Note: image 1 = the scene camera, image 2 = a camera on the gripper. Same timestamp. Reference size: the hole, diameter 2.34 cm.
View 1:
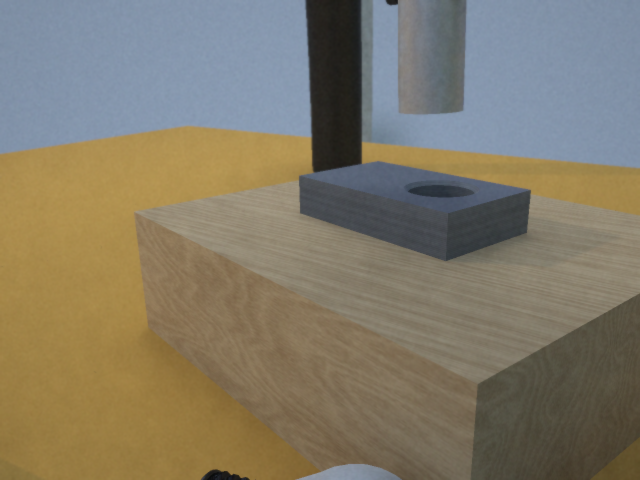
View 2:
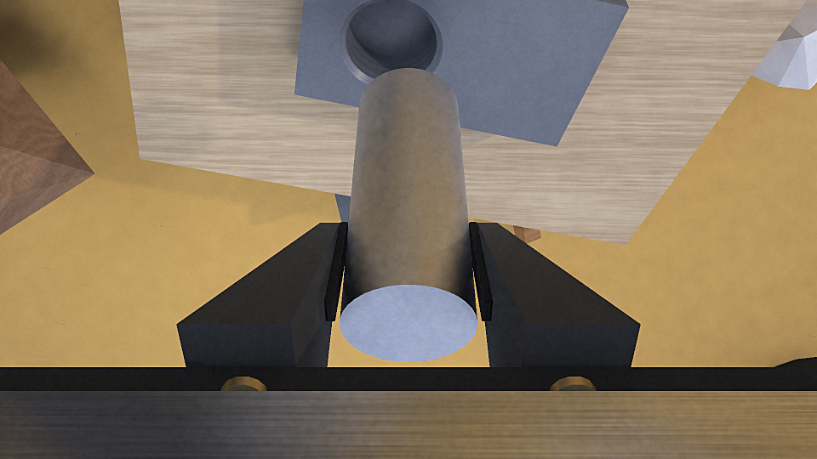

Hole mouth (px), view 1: [441, 188]
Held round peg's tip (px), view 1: [430, 111]
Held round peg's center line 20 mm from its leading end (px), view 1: [431, 50]
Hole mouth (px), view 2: [390, 46]
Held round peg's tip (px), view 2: [408, 110]
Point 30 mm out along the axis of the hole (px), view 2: [383, 119]
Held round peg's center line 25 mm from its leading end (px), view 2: [408, 187]
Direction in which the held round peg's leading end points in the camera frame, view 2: [0.00, -0.74, 0.68]
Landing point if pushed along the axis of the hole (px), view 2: [411, 46]
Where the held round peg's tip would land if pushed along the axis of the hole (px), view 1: [427, 186]
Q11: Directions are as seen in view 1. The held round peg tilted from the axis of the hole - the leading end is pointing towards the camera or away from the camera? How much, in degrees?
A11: 0.9 degrees towards
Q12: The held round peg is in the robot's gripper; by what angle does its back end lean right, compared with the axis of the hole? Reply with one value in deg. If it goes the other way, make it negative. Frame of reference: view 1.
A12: -1.6
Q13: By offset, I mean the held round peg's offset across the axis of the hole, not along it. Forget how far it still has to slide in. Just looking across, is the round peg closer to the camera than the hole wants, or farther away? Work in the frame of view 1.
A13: farther away
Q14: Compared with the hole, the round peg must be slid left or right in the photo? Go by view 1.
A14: Right
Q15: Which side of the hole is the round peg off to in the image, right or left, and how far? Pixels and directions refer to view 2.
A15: Right, 5.3 mm
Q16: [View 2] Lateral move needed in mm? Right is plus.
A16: -5.3 mm
